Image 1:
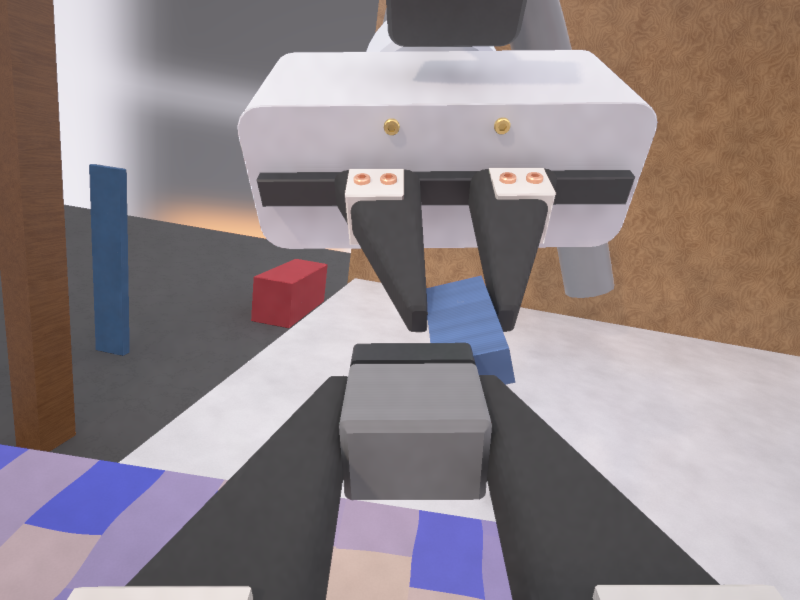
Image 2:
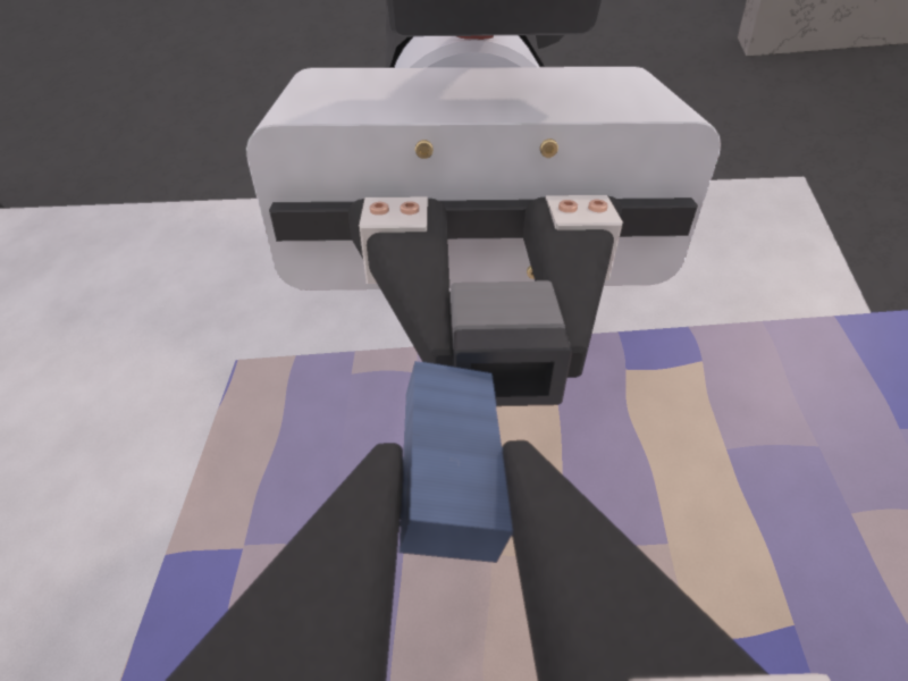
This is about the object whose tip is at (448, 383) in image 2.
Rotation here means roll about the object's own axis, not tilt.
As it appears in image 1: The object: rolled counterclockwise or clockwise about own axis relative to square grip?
Counterclockwise

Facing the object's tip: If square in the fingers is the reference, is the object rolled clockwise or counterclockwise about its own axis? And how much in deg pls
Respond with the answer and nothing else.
14 degrees counterclockwise

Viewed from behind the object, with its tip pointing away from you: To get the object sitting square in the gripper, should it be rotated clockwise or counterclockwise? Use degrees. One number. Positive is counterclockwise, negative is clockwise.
14

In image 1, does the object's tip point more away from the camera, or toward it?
Toward

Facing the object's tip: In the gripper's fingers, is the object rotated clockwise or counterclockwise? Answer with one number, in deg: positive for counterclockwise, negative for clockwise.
14
